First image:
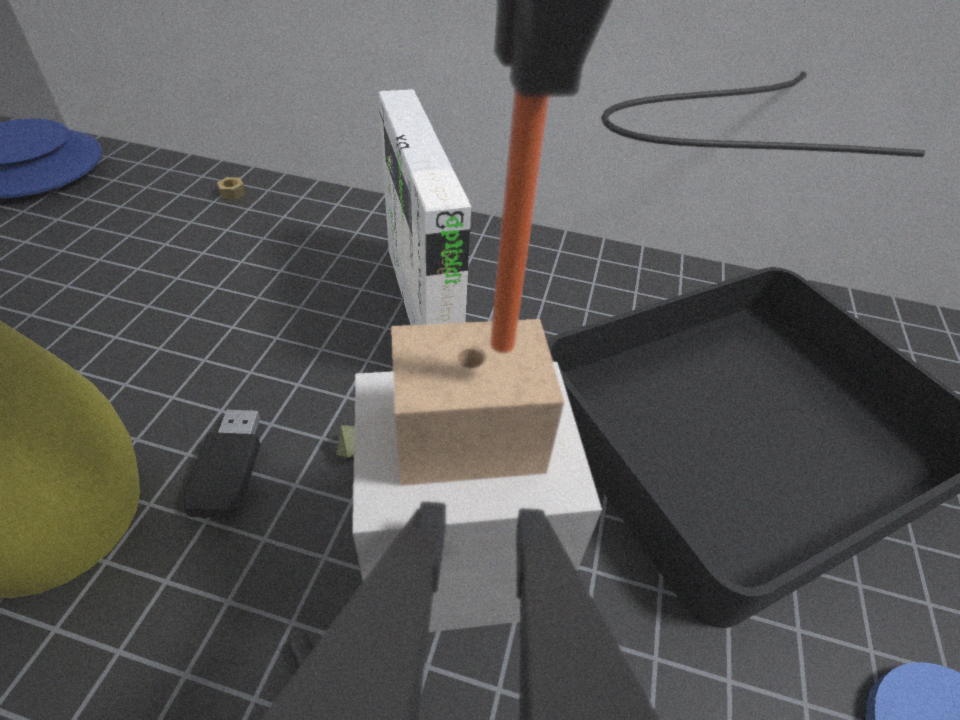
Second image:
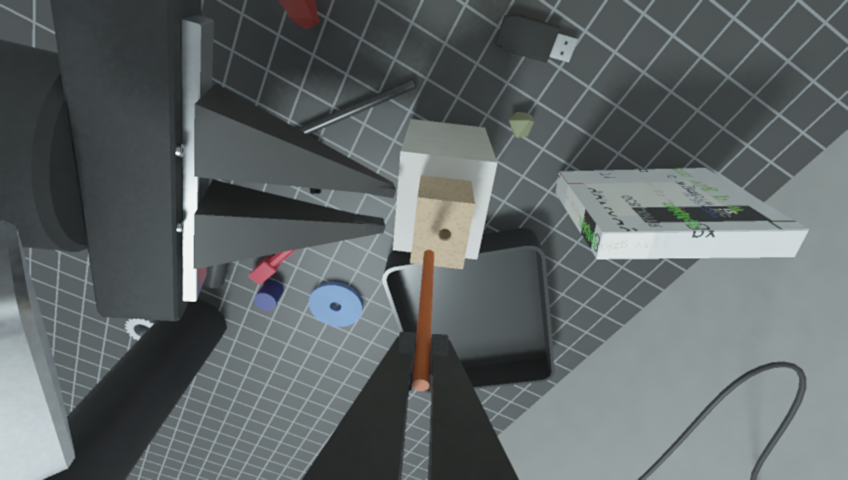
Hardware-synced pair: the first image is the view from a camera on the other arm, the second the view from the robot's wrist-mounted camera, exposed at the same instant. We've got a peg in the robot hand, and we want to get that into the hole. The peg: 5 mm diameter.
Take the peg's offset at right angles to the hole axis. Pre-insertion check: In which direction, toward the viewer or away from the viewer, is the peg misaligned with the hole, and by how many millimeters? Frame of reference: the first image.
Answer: Toward the viewer, 5 mm
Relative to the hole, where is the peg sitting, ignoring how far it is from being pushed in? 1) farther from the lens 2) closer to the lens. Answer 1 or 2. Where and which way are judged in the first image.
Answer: 2
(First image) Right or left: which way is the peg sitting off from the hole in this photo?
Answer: right
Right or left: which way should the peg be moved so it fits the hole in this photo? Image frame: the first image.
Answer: left
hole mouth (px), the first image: [470, 356]
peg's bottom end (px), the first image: [502, 344]
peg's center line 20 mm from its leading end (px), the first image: [511, 265]
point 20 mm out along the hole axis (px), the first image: [475, 286]
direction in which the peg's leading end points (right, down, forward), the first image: [-0.06, 0.69, 0.72]
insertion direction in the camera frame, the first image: [-0.06, 0.69, 0.72]
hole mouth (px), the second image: [444, 234]
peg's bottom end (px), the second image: [429, 254]
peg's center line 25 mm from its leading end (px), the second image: [426, 288]
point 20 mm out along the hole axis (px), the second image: [445, 258]
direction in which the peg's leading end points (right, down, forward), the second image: [0.05, -0.50, 0.86]
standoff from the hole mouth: 10 mm
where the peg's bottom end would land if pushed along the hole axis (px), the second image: [429, 242]
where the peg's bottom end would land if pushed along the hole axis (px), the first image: [498, 377]
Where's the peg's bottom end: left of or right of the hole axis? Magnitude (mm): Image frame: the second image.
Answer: 7 mm left
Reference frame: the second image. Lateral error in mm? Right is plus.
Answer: -7 mm
